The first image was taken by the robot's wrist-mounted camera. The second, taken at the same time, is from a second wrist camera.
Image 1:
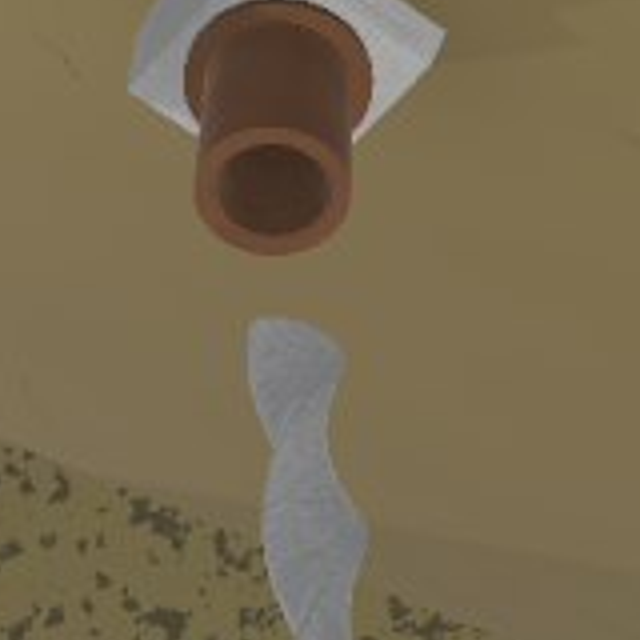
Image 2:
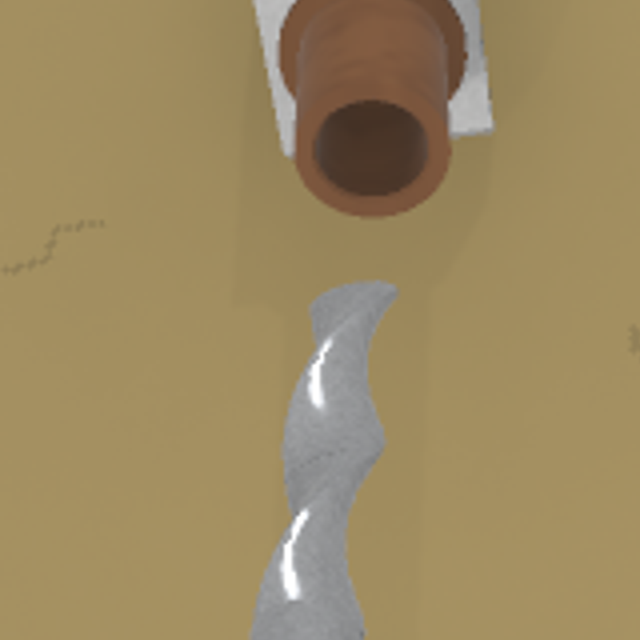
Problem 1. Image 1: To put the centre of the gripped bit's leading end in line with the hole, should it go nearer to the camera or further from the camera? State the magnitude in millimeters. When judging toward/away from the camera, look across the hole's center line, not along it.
Further, 0.2 mm

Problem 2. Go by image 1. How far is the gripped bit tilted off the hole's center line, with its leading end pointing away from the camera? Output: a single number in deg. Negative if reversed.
-0.7

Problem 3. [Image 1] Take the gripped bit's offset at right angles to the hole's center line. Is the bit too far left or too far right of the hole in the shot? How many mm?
Right, 2.3 mm

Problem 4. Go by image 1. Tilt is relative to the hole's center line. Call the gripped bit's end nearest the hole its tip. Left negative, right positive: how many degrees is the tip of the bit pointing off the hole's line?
-5.6°
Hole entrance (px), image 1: (272, 192)
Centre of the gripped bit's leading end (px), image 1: (292, 338)
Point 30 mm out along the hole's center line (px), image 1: (259, 417)
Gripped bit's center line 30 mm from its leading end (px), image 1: (323, 611)
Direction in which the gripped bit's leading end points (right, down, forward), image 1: [-0.10, -0.55, 0.83]
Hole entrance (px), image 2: (372, 151)
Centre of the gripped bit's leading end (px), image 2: (353, 300)
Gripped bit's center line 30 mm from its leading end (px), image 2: (317, 564)
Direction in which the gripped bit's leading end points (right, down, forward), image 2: [0.11, -0.53, 0.84]
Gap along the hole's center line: 20.4 mm
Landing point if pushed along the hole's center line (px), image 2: (355, 168)
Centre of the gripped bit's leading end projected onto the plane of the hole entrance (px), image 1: (298, 191)
